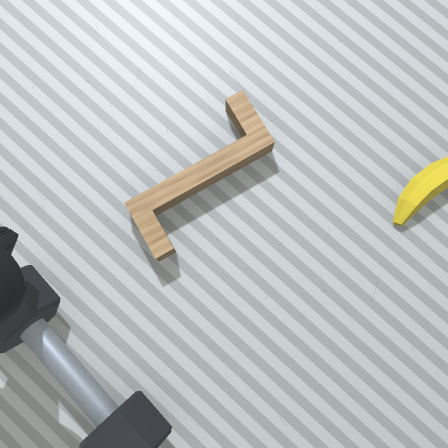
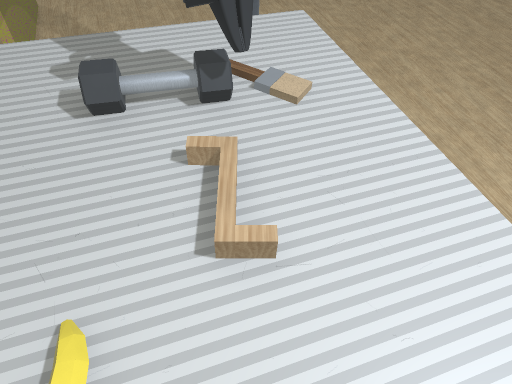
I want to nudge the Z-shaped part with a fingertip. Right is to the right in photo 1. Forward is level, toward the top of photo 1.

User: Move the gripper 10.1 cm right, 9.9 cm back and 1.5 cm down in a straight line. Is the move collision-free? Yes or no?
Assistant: Yes
